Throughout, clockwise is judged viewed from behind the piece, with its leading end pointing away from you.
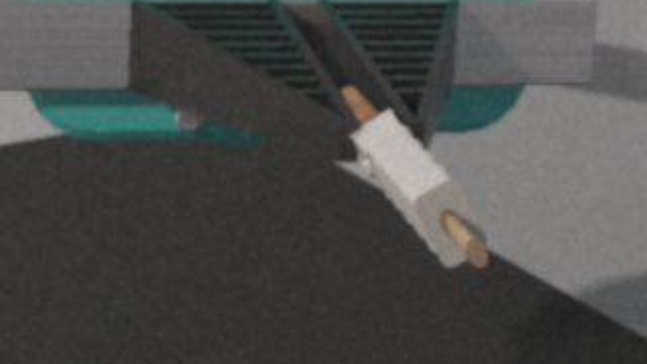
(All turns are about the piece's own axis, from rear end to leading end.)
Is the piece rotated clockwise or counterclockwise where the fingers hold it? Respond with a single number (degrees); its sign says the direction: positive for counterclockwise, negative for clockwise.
-29.8
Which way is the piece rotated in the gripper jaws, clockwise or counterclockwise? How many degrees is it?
Clockwise, 29.8°
